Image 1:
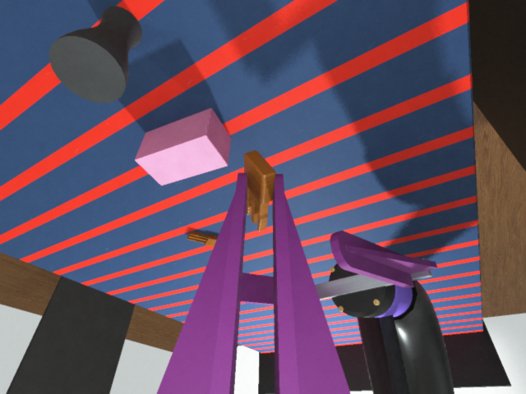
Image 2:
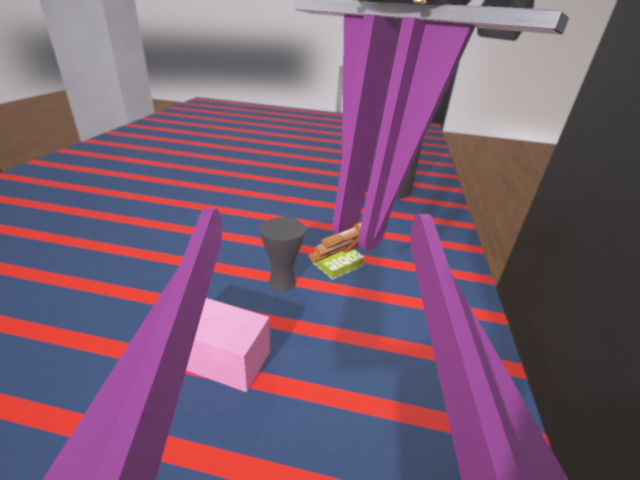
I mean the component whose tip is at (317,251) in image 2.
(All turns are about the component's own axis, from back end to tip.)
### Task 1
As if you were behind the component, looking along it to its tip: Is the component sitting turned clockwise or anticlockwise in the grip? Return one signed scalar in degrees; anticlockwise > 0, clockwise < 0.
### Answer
30
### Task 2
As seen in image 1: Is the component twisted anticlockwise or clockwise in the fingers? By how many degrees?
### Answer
anticlockwise, 30°
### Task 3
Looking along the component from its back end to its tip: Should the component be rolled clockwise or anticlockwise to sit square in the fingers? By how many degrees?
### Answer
clockwise, 30°
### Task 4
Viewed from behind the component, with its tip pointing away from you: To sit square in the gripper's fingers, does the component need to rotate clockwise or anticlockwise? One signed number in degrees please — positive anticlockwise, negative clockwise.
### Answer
-30
